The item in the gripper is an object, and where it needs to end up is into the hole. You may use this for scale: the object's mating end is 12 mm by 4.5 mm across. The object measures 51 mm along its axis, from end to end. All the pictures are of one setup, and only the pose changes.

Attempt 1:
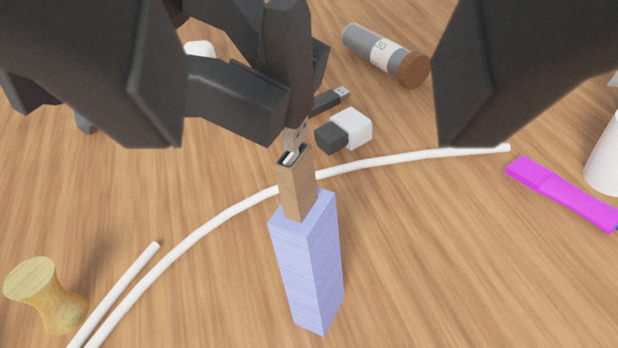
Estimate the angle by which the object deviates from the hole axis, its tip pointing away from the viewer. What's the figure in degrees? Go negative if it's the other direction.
+2

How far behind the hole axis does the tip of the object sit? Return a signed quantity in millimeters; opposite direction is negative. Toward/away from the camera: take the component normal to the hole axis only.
-3

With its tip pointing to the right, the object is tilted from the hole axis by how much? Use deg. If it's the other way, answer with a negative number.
-3
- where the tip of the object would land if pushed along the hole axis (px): (299, 159)

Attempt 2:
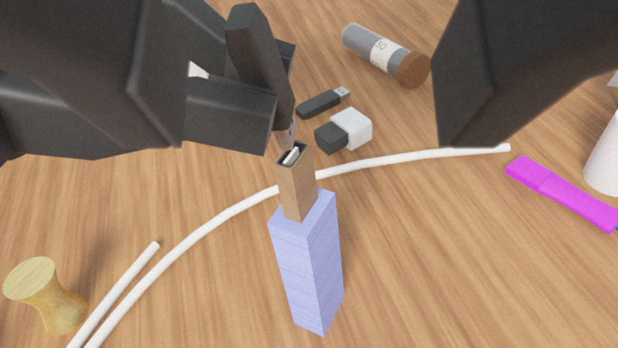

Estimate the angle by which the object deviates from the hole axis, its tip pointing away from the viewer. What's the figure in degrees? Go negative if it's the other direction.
+8

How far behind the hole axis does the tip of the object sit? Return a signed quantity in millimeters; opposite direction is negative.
0

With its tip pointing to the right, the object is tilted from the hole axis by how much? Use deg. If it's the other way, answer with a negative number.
+8
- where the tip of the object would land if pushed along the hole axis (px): (292, 153)

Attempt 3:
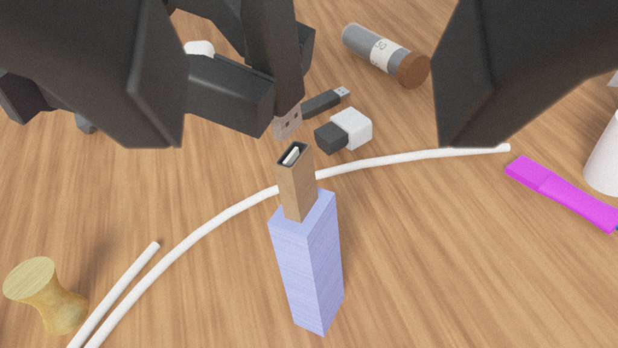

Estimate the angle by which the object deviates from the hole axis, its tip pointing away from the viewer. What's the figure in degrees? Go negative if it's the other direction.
0

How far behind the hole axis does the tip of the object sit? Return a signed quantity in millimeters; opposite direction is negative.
0

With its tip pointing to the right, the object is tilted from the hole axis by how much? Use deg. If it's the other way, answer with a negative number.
0
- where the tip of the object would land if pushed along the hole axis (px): (292, 154)

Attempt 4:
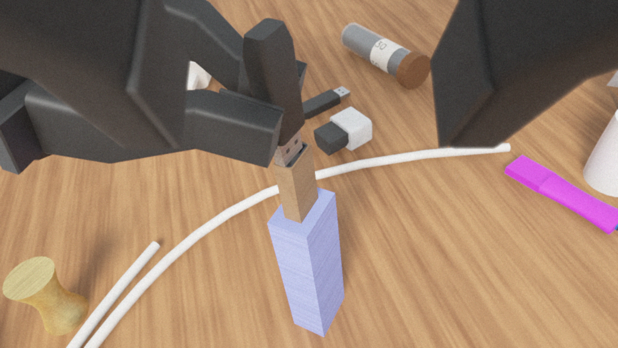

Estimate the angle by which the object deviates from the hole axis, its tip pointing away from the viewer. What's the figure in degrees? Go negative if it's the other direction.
+2

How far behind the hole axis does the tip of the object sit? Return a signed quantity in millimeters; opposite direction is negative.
-1

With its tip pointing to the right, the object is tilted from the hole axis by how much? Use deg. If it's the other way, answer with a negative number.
+1
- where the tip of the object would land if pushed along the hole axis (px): (289, 156)

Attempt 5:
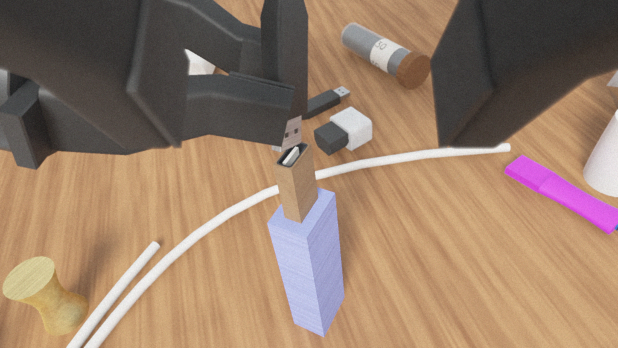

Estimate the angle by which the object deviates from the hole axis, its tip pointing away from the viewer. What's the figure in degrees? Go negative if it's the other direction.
-18

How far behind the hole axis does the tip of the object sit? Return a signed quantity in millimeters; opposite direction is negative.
0

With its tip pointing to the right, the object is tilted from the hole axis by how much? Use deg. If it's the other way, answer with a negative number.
-9
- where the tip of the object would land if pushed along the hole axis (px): (288, 154)

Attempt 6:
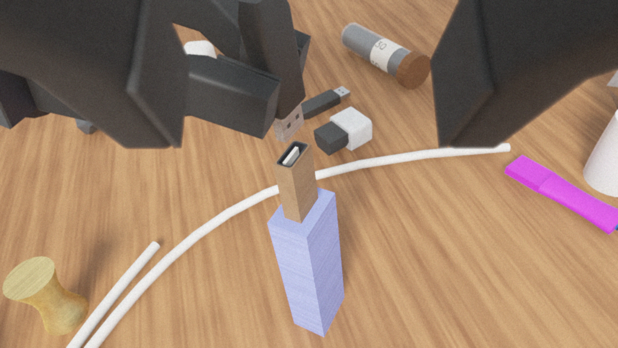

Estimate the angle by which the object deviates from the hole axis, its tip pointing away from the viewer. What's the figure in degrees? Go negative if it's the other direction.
+1

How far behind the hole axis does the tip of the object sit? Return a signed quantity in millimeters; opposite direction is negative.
+2

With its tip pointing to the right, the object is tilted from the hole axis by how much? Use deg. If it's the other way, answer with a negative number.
+2
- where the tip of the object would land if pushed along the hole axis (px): (293, 150)
